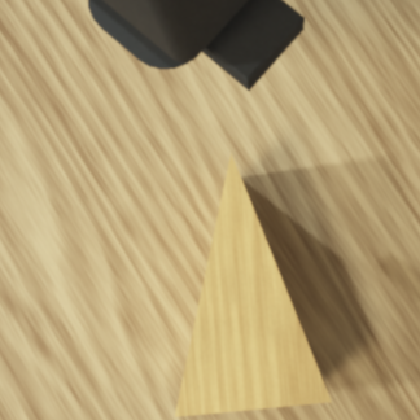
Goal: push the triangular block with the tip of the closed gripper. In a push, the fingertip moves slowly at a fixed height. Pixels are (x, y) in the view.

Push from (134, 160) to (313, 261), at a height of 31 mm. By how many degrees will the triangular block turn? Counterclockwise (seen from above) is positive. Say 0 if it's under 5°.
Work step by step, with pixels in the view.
In the view, it goes mostly right.
The center of mass is at (249, 319).
The push's line passes above the center of mass.
Pushing right, above the center of mass, turns it clockwise.
Answer: -52
